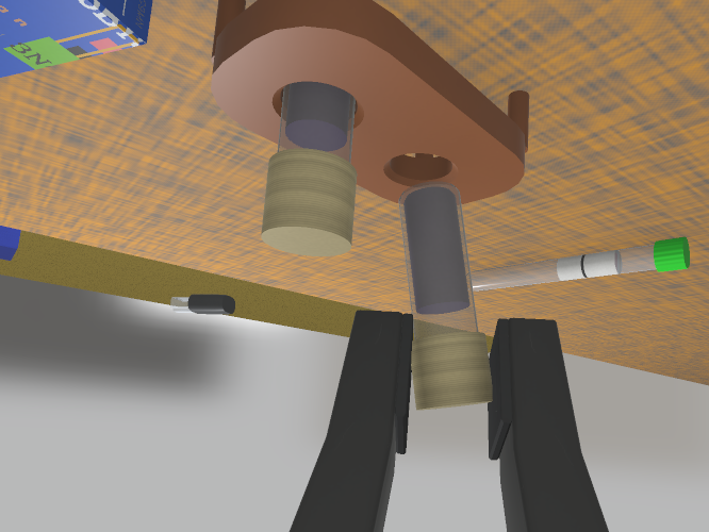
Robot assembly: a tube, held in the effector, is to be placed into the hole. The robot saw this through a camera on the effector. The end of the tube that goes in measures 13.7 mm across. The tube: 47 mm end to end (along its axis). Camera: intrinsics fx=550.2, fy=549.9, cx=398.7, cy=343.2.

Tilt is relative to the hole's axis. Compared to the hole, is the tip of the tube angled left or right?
Left.

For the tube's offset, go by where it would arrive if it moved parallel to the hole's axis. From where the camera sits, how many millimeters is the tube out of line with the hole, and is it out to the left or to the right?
2 mm, to the right

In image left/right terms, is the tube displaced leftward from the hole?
No

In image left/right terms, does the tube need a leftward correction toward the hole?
Yes

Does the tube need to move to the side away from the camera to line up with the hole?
Yes

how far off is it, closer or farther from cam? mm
closer, 4 mm
